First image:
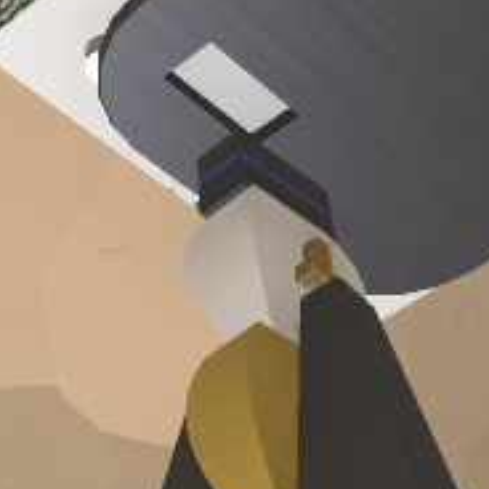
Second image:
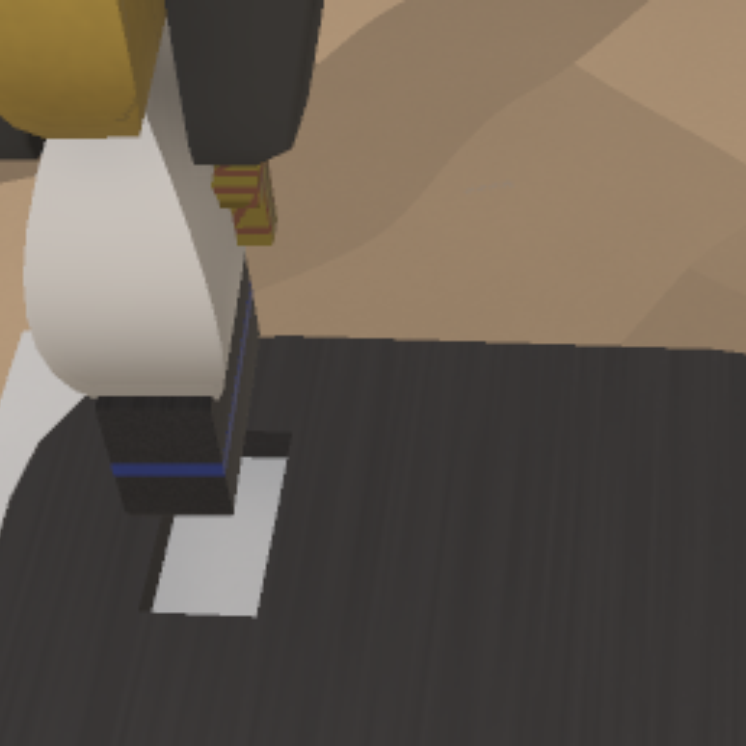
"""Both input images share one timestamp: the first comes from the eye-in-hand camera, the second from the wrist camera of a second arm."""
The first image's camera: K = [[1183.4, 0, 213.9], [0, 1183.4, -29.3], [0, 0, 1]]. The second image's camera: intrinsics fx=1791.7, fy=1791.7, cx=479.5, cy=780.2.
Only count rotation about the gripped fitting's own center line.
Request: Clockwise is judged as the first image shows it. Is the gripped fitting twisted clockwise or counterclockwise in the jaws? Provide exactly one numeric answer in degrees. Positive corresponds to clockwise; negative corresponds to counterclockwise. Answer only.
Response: -3
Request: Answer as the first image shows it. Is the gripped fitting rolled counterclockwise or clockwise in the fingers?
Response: counterclockwise
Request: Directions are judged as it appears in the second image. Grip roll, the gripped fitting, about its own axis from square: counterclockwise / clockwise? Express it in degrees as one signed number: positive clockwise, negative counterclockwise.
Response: -3
